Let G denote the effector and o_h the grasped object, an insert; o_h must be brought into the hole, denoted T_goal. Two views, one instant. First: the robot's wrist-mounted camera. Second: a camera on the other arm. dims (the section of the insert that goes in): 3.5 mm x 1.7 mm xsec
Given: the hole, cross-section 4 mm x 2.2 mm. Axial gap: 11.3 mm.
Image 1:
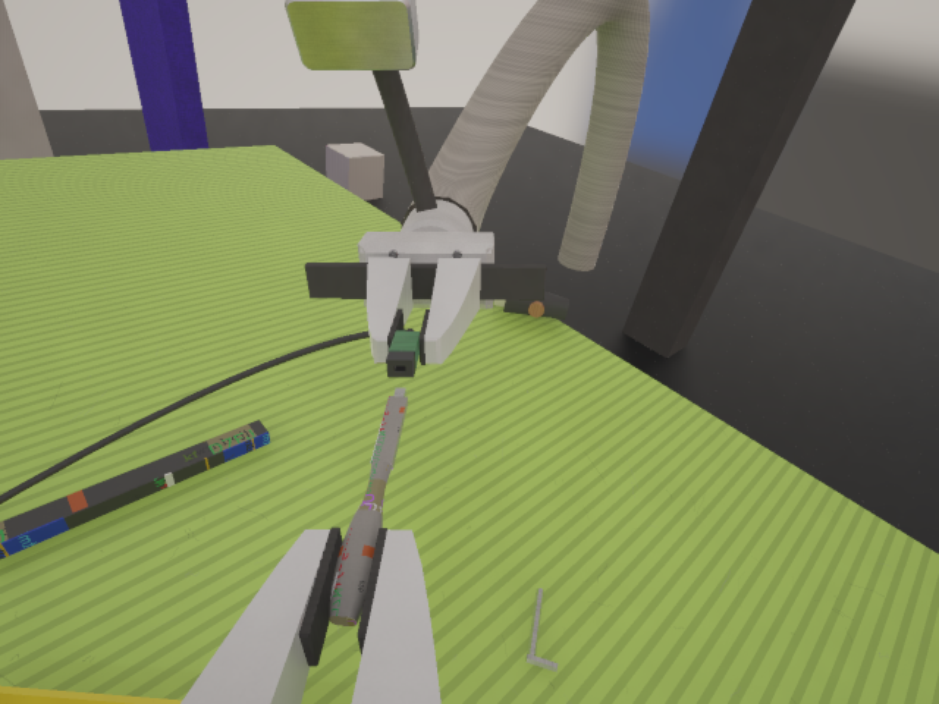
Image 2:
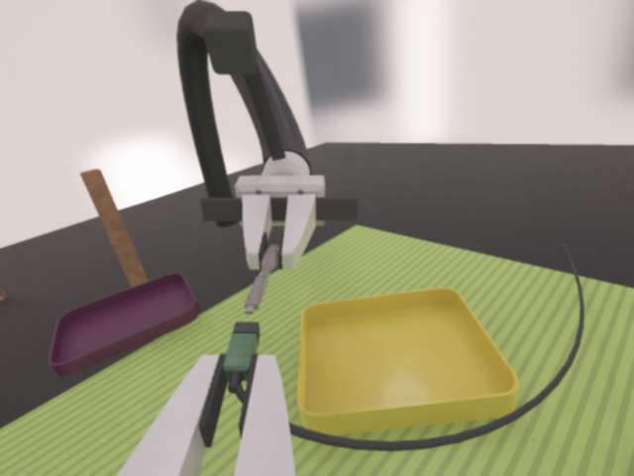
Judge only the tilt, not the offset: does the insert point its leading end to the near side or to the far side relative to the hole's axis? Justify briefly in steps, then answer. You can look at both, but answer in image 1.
Leading end at (401, 389)
50 mm back along its center line: (369, 513)
If it were straight, that would be at (373, 492)
The difference has a component of 24.0 px to the far side
At about 2.63 px/mm, that's 24.0 / 2.63 = 9.1 mm
Its rear end leans asin(9.1 / 50) = 10° that way, so its leading end points to the near side
Final answer: near side
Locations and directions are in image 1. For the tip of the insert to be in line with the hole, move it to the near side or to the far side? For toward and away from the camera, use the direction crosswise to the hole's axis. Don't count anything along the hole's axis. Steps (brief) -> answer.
Image 1: leading end at (401, 389), hole at (400, 368)
Image 2: leading end at (248, 312), hole at (248, 328)
Let g be the gap along the axis, d the offset away from image 1's camera, and s the offset to the right in image 1
s ≈ 2.4 mm
In image 1 it looks 7.0 mm out along the axis: 0.53 g + 0.85 d - 0.01 s = 7.0
In image 2 it looks 6.7 mm out along the axis: 0.73 g - 0.58 d - 0.37 s = 6.7
Solving: g = 11.3 mm, d = 1.2 mm
Final answer: near side
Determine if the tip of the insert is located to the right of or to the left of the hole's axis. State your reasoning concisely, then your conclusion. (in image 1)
Leading end at (401, 389), hole at (400, 368)
Gap along the axis ≈ 11.3 mm
Pushed straight in, it lands at (405, 373)
Its miss has a component of 6.5 px right
Scale that way ≈ 2.7 px/mm
Offset = 6.5 / 2.7 = 2.4 mm
Final answer: right
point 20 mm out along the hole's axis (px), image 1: (391, 399)
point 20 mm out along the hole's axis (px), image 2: (255, 297)
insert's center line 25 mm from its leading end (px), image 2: (259, 286)
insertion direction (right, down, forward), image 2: [-0.01, 0.52, -0.85]
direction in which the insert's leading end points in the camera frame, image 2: [-0.05, 0.36, -0.93]
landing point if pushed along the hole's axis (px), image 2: (244, 331)
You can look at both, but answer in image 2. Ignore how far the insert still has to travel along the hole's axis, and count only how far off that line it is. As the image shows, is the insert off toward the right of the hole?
No
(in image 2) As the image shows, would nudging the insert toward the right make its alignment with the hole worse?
No
